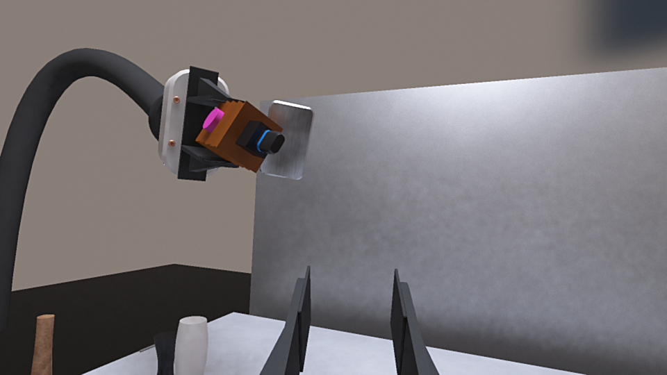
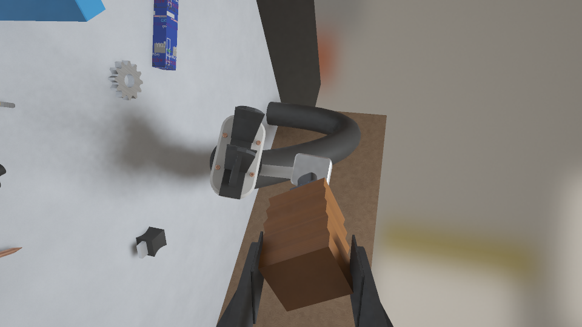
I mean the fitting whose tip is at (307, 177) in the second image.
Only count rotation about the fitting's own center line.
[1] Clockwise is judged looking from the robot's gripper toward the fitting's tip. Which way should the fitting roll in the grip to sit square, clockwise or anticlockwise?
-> clockwise
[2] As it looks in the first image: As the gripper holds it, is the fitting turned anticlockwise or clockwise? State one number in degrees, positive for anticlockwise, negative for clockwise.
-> -25
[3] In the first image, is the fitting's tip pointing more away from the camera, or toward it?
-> toward
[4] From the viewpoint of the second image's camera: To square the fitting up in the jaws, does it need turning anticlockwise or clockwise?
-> clockwise
